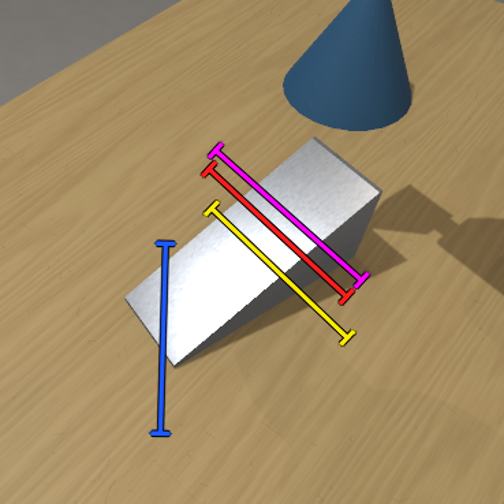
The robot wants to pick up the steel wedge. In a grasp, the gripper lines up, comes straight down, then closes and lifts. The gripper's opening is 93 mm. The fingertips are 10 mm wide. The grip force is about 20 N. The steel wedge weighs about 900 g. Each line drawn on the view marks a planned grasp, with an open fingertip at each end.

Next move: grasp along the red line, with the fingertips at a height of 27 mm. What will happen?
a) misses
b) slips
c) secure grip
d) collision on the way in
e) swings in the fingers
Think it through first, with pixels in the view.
Open fingertips: [209, 169] and [346, 296]
Way in: clear.
The fingers overlap it by 8 mm from their tips.
Width at the pads: 41 mm
Once gripped, the pads press on it head-on.
Weight: about 900 g
Center of mass: [272, 243], 0 mm horizontally from the middle of where it's gripped
The pads can hold that.
Answer: c
